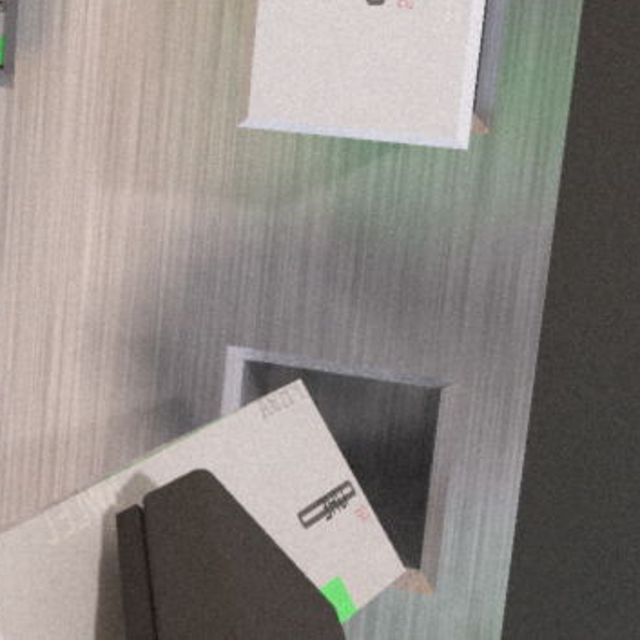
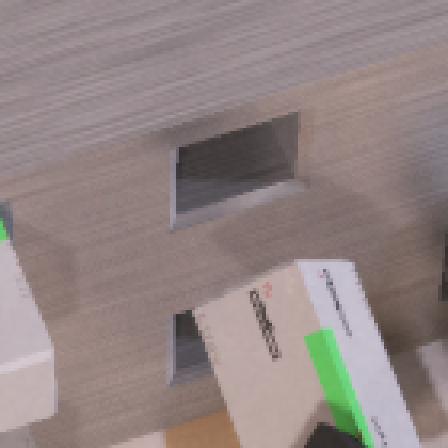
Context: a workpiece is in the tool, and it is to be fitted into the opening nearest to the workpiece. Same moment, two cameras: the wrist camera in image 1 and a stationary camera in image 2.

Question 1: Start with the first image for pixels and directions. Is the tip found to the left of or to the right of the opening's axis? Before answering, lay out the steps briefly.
Tip at [274, 505], opening at [329, 469]
Gap along the axis ≈ 17.2 mm
Pushed straight in, it lands at [294, 444]
Its miss has a component of 40.6 px to the left
Scale that way ≈ 10.42 px/mm
Offset = 40.6 / 10.42 = 3.9 mm
=> left

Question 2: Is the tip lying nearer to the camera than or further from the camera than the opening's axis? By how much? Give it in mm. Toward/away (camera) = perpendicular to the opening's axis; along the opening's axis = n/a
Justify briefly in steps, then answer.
The first image: tip at [274, 505], opening at [329, 469]
The second image: tip at [270, 280], opening at [241, 170]
Let g be the gap along the axis, d the offset away from the first image's camera, and s the offset to the right in the first image
s ≈ -3.9 mm
In the first image it looks 4.7 mm out along the axis: 0.35 g + 0.94 d + 0.03 s = 4.7
In the second image it looks 16.4 mm out along the axis: 0.86 g + 0.2 d - 0.46 s = 16.4
Solving: g = 17.3 mm, d = -1.3 mm
=> nearer, 1.3 mm

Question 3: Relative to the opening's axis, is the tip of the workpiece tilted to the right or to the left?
right
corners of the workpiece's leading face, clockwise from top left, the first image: [164, 455], [301, 390], [395, 560], [247, 616]
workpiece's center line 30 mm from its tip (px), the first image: [101, 616]
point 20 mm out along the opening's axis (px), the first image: [309, 544]
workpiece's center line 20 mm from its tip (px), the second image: [317, 408]
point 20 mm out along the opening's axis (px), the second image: [290, 279]
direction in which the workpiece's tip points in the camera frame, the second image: [-0.33, -0.92, 0.20]
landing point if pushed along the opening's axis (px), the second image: [228, 187]

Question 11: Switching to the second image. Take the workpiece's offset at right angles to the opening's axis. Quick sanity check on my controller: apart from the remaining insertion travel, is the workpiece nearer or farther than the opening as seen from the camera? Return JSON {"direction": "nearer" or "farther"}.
{"direction": "farther"}

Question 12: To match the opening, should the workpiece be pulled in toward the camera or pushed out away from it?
Pulled in
